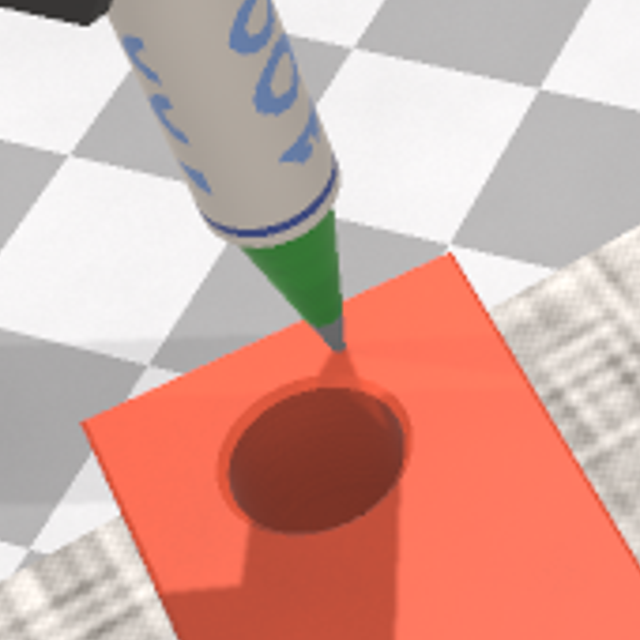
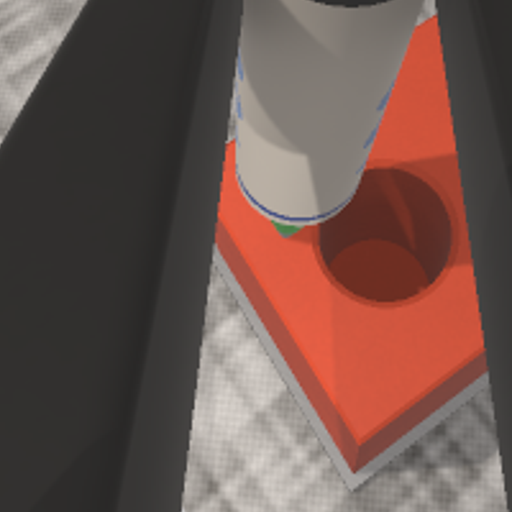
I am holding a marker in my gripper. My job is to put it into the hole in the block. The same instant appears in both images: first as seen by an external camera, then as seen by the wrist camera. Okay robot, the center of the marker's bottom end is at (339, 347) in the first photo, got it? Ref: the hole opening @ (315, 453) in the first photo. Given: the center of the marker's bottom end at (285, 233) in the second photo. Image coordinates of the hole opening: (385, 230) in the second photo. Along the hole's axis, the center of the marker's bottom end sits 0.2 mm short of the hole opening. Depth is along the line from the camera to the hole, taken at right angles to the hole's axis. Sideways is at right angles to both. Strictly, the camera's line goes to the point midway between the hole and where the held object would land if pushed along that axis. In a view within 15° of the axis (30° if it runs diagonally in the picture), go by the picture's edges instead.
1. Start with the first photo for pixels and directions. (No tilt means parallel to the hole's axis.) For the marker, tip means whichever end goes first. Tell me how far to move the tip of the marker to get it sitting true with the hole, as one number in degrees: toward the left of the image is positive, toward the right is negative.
2.9°
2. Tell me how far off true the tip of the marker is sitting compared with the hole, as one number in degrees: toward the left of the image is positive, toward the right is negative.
-2.9°
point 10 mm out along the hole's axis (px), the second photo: (388, 211)
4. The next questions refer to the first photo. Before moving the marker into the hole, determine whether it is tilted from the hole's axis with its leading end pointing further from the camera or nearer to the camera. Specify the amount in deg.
4.3° further
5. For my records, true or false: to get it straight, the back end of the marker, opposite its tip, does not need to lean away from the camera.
False
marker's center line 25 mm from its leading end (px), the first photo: (287, 229)
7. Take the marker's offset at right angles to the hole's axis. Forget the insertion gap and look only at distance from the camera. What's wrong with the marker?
Too far from the camera.
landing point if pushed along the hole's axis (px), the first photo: (339, 348)
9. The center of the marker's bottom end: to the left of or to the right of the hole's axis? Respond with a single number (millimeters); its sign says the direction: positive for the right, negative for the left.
7
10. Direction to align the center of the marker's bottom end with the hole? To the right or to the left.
left
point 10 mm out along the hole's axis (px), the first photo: (296, 402)
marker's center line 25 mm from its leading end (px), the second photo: (295, 182)
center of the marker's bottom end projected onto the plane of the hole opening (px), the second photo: (285, 233)
